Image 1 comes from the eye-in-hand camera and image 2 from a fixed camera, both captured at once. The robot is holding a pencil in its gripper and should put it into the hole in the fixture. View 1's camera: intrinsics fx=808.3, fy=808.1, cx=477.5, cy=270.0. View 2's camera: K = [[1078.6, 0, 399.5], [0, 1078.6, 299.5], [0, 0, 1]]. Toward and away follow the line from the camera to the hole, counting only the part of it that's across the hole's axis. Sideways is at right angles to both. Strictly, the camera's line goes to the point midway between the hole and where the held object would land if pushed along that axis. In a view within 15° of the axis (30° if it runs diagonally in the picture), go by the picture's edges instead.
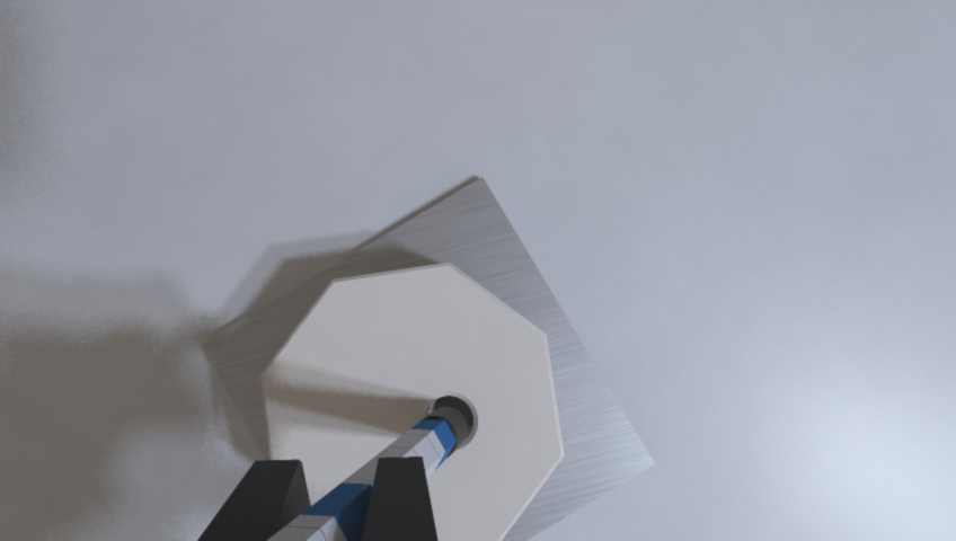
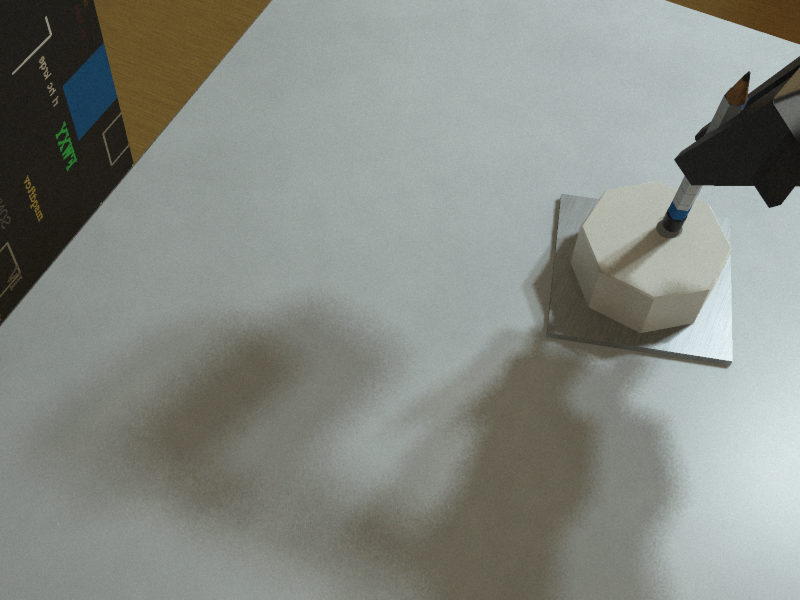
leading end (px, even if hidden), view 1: x=447, y=427
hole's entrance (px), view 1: x=448, y=421
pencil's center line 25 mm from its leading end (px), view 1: x=415, y=456
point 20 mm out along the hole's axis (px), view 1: x=440, y=433
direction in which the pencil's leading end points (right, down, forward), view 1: [0.20, -0.03, 0.98]
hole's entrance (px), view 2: x=668, y=227
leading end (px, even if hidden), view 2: x=671, y=224
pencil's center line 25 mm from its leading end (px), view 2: x=685, y=197
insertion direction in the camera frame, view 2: [-0.04, 0.57, 0.82]
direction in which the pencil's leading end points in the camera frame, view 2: [-0.01, 0.41, 0.91]
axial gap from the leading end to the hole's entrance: 3.1 mm
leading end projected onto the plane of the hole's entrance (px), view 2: x=670, y=228
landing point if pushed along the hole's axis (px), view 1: x=448, y=425
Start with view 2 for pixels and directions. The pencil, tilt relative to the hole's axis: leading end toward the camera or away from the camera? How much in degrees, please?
away, 10°
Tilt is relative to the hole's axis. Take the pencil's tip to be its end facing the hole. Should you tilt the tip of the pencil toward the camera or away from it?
toward
